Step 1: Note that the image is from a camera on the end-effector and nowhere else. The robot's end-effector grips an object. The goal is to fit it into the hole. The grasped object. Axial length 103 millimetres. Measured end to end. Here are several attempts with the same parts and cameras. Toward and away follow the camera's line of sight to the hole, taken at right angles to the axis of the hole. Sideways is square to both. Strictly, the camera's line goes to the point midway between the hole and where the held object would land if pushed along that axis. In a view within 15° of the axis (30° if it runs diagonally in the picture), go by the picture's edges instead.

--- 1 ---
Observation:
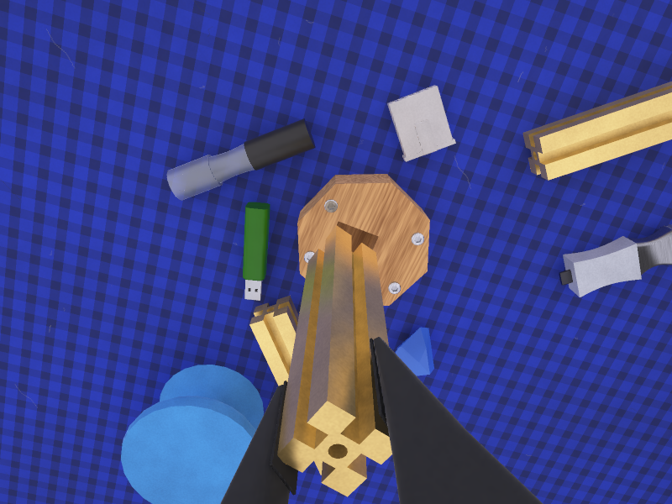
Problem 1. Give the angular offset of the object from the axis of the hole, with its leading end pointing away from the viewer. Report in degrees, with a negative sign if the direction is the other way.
-4
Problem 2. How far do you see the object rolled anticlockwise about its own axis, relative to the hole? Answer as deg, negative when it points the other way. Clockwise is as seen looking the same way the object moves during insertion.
-14
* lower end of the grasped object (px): [341, 257]
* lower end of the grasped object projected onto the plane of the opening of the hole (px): [340, 236]

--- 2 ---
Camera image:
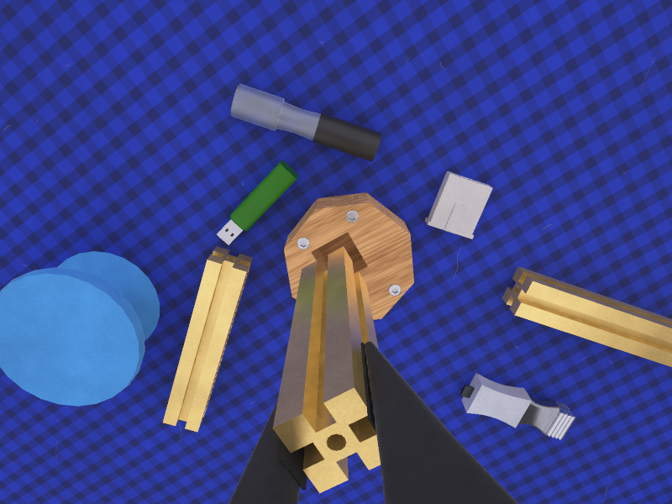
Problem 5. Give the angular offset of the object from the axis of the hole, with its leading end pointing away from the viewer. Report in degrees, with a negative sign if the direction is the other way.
2
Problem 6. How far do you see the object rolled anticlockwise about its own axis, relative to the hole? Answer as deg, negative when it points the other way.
0
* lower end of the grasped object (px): [334, 277]
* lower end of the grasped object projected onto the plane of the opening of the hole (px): [334, 251]

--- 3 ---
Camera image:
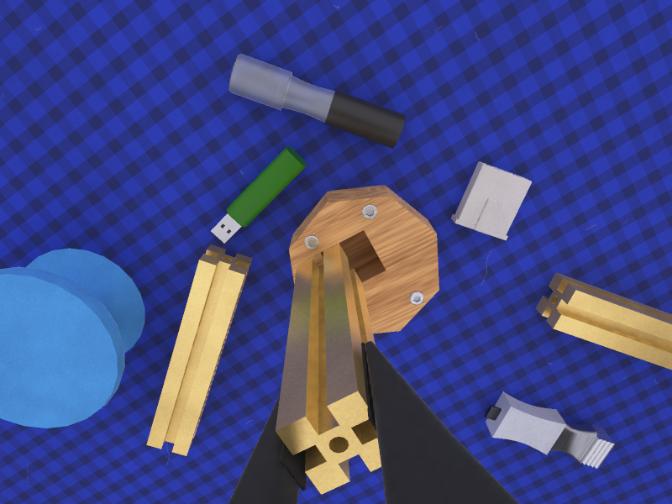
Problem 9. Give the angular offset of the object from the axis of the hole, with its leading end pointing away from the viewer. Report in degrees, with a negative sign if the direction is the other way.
1
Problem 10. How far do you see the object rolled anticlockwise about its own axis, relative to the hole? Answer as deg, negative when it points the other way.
0
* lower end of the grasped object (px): [329, 274]
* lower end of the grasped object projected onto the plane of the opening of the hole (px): [329, 272]

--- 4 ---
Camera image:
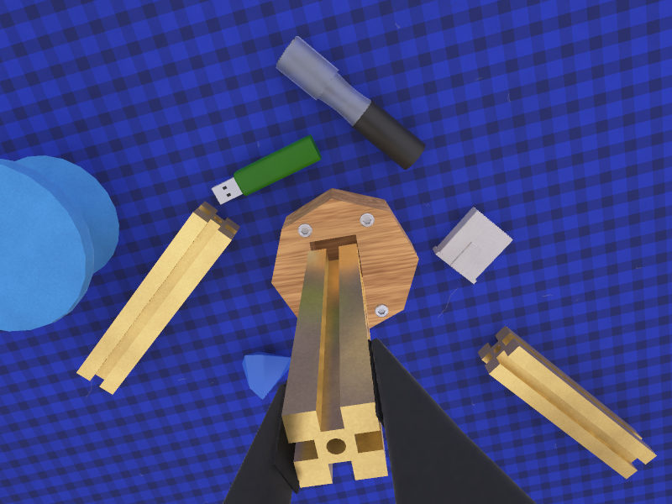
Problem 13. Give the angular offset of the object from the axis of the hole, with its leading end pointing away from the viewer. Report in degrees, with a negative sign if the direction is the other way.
0
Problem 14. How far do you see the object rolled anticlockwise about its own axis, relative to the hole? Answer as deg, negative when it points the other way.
0
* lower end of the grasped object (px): [336, 269]
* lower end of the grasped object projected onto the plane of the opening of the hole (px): [336, 260]

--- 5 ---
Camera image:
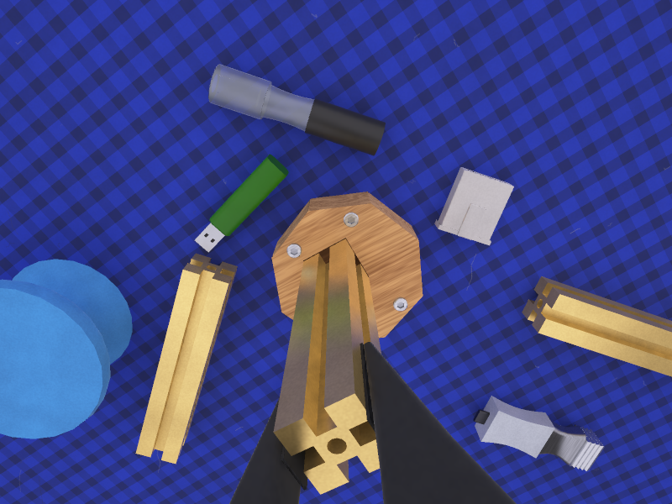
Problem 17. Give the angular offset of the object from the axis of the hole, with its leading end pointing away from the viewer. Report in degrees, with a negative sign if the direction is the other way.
0
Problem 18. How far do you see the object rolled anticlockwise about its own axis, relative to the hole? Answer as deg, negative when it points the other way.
0
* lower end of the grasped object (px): [336, 269]
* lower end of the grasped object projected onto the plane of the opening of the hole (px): [336, 269]

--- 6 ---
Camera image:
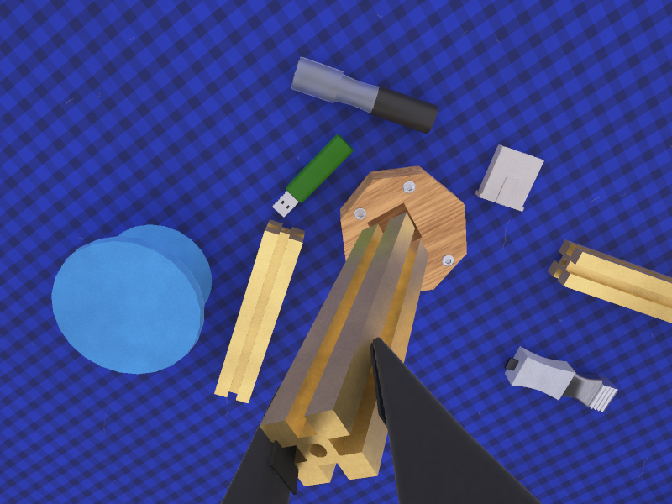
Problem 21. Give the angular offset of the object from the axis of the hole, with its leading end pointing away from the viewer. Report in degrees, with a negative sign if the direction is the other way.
-3
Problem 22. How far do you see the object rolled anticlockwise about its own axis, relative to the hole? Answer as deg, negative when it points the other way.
-1
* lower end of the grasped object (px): [395, 242]
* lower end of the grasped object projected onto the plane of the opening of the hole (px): [384, 212]
